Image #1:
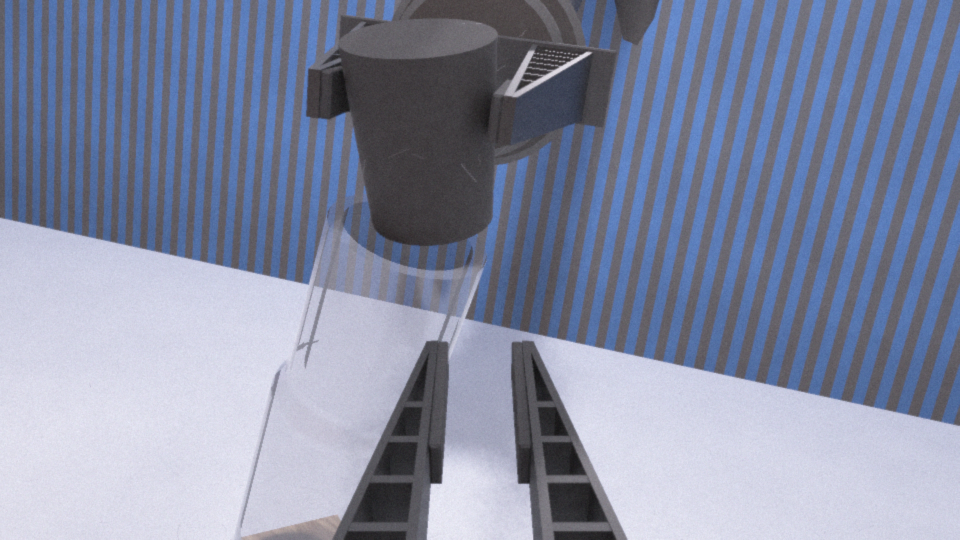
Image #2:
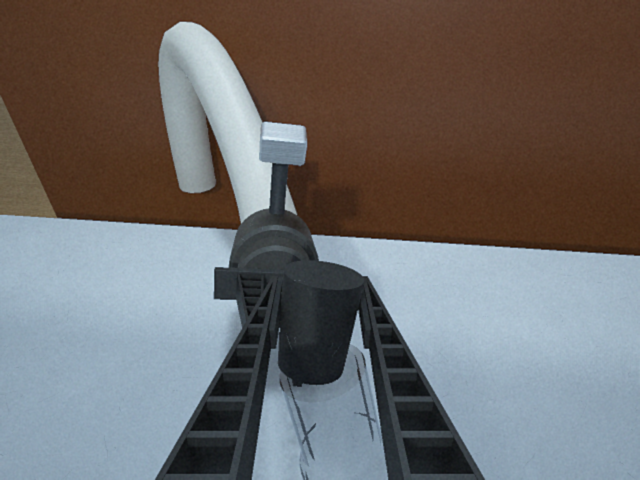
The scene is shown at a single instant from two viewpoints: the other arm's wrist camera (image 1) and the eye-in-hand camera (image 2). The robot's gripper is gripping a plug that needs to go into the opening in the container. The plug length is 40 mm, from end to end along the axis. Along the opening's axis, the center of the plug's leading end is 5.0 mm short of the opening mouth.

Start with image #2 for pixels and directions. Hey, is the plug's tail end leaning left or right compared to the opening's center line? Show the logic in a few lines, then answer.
Leading end at [310, 364]
30 mm back along its center line: [320, 297]
If it were straight, that would be at [293, 301]
The difference has a component of 27.3 px right
At about 2.57 px/mm, that's 27.3 / 2.57 = 10.6 mm
Its tail end leans asin(10.6 / 30) = 21° that way, so its leading end points left
So: right
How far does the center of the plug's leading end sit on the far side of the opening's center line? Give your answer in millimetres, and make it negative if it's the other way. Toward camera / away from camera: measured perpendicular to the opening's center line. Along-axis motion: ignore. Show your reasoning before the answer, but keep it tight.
Image #2: leading end at [310, 364], opening at [322, 368]
Image #1: leading end at [432, 216], opening at [408, 233]
Let g be the gap along the axis, d the offset away from image #2's camera, and s the offset to the right in image #2
s ≈ -4.1 mm
In image #2 it looks 2.8 mm out along the axis: 0.79 g + 0.62 d + 0.01 s = 2.8
In image #1 it looks 5.4 mm out along the axis: 0.9 g - 0.43 d - 0.04 s = 5.4
Solving: g = 5.0 mm, d = -1.8 mm
So: -1.8
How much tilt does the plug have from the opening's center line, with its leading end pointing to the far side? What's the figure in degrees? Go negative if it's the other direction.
-2
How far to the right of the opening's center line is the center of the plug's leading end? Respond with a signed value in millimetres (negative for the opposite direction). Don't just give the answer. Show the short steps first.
Leading end at [310, 364], opening at [322, 368]
Gap along the axis ≈ 5.0 mm
Pushed straight in, it lands at [313, 373]
Its miss has a component of 9.8 px left
Scale that way ≈ 2.39 px/mm
Offset = 9.8 / 2.39 = 4.1 mm
So: -4.1
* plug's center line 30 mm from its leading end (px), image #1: [422, 86]
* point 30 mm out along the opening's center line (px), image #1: [447, 110]
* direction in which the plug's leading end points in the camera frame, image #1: [0.04, 0.85, 0.52]
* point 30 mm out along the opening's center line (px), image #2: [306, 307]
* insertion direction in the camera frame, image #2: [0.21, 0.92, 0.34]
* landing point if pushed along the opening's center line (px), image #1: [426, 235]
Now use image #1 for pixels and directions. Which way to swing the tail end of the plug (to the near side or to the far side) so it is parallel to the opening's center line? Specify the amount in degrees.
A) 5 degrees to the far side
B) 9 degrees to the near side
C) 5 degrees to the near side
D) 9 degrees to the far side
A
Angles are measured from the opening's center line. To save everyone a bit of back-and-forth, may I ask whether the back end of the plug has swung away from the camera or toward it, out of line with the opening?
Toward
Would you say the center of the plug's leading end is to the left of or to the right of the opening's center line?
right
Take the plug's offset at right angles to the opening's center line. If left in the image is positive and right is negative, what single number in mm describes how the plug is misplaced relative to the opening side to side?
-3.9 mm
